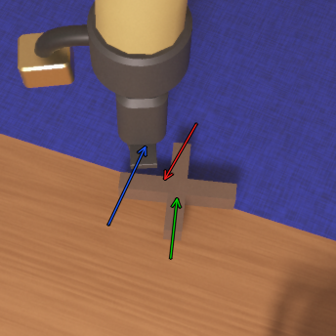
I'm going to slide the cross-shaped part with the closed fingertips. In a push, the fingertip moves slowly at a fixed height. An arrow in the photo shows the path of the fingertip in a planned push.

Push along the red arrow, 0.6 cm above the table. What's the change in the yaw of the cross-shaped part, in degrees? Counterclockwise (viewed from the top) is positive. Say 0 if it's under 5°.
22
